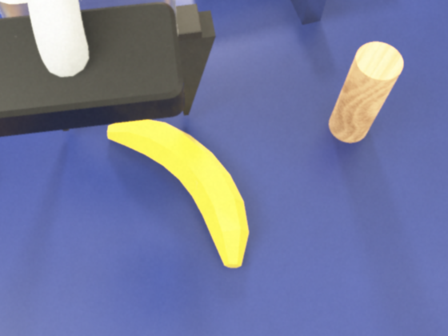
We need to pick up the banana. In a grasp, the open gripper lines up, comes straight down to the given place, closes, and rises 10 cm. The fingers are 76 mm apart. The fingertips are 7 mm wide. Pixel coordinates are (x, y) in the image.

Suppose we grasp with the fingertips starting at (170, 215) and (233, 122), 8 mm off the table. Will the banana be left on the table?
No
